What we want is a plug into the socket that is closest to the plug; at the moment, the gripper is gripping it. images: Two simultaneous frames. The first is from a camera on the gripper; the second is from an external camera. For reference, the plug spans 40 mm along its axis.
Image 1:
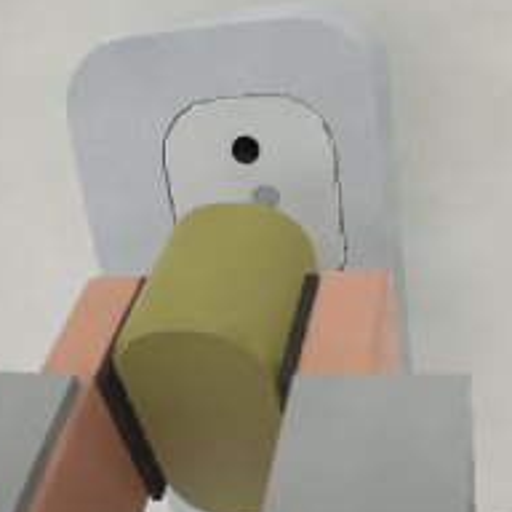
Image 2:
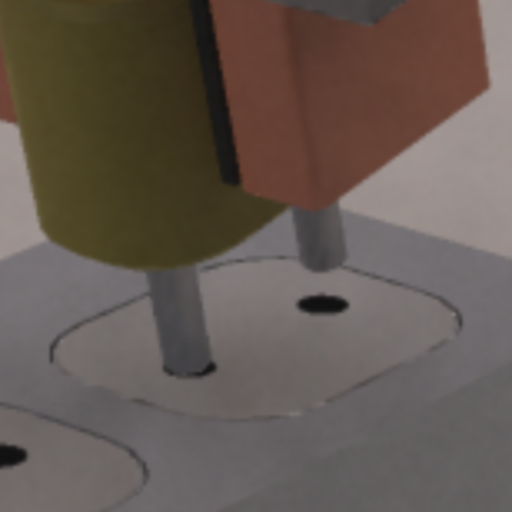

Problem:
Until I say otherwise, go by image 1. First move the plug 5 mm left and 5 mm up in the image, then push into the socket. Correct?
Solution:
No. Swing the plug's back end 12° up in the image, pivoting on its tip. Then make that move, and guide it straight in.
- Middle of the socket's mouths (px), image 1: (253, 205)
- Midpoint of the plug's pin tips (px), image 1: (276, 245)
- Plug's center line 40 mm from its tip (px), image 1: (215, 435)
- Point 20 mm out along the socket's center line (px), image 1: (219, 255)
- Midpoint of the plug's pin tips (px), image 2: (257, 313)
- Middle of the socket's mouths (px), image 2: (257, 335)
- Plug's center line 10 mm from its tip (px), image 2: (240, 217)
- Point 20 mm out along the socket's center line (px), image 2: (256, 129)
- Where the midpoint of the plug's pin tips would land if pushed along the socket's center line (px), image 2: (257, 364)
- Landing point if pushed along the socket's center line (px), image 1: (283, 232)
